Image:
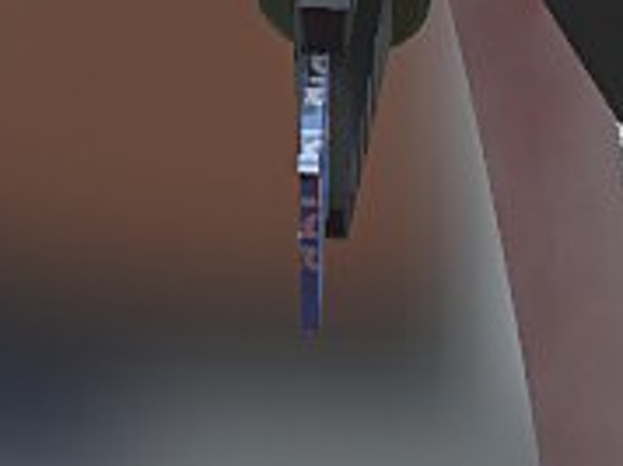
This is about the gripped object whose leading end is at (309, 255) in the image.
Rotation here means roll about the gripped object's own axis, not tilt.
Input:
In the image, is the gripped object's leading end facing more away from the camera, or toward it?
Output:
toward
